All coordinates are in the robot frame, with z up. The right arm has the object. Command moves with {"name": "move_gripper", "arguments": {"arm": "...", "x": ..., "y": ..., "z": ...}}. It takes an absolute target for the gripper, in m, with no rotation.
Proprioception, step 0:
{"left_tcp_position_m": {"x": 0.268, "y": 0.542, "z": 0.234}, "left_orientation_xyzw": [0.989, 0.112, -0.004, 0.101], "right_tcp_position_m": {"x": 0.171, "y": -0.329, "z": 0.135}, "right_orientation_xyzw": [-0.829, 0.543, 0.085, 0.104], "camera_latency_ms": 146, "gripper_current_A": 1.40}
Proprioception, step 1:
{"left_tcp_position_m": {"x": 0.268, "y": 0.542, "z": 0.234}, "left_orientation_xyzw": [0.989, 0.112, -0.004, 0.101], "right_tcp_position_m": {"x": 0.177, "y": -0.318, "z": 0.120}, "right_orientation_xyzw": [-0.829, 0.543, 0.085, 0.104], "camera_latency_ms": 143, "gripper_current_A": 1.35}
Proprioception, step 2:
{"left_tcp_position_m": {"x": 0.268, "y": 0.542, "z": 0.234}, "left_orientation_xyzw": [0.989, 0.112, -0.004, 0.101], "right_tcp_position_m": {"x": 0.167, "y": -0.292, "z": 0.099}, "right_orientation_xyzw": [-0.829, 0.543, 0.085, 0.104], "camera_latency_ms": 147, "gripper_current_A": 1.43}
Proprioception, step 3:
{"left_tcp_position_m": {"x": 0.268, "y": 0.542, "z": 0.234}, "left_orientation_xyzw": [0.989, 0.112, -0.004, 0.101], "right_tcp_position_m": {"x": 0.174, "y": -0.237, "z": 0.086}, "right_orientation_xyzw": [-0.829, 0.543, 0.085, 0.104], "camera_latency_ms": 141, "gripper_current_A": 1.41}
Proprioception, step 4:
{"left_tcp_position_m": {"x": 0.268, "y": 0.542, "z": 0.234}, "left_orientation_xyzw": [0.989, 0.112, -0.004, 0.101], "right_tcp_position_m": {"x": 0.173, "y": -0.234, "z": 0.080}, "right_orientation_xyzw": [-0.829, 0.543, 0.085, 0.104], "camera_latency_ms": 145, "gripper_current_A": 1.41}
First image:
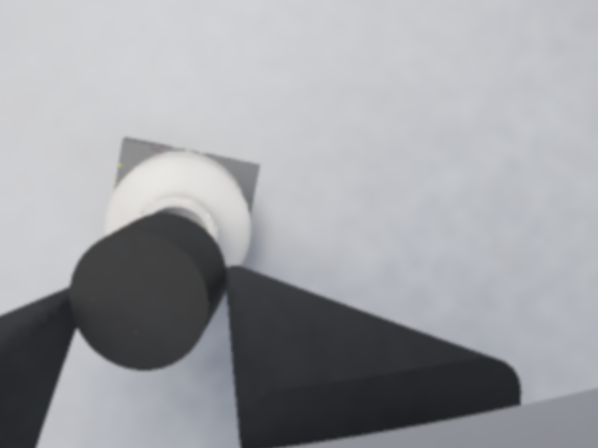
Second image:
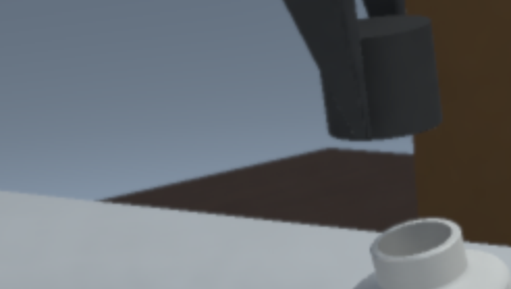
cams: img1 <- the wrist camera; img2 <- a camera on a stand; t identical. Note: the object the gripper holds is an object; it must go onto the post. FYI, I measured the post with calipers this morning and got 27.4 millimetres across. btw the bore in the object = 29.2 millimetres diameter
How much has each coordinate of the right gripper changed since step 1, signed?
{"x": -0.004, "y": 0.084, "z": -0.040}
